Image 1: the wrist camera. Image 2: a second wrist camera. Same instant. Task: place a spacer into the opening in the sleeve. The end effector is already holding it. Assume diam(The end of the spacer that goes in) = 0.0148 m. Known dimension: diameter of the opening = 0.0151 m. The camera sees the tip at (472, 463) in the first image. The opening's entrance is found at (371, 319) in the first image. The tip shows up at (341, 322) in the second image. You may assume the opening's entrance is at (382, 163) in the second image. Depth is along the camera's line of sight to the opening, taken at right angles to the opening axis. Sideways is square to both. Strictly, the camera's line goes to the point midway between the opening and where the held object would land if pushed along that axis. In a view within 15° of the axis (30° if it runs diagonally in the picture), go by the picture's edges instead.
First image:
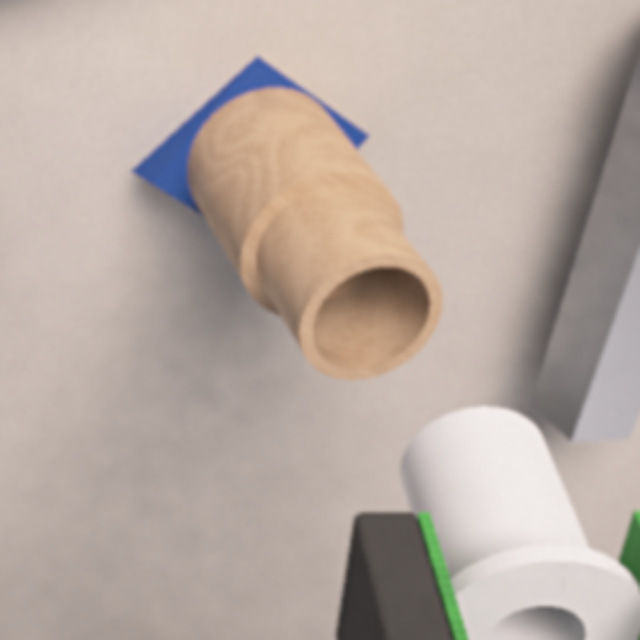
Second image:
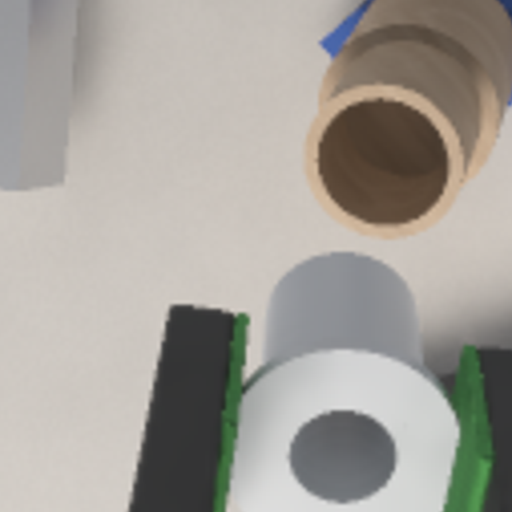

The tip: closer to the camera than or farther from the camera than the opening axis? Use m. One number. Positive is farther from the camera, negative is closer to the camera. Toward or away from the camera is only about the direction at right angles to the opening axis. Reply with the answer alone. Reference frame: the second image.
0.0031

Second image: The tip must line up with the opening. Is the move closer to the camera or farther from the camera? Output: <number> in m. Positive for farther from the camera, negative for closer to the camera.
-0.0031

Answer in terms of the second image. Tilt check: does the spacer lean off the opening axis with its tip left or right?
left

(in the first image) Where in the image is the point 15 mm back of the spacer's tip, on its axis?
(508, 565)

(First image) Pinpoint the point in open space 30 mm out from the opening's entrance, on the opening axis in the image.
(477, 473)

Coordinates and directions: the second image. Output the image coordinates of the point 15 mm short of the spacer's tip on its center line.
(342, 399)

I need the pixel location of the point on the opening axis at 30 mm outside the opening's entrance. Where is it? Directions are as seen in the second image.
(328, 270)

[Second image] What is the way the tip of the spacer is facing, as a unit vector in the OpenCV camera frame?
[-0.02, -0.45, 0.89]

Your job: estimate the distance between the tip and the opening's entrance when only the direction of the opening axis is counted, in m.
0.0325

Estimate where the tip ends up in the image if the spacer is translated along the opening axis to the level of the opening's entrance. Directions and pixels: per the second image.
(398, 199)

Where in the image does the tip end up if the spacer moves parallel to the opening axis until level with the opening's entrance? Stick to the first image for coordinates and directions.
(356, 295)
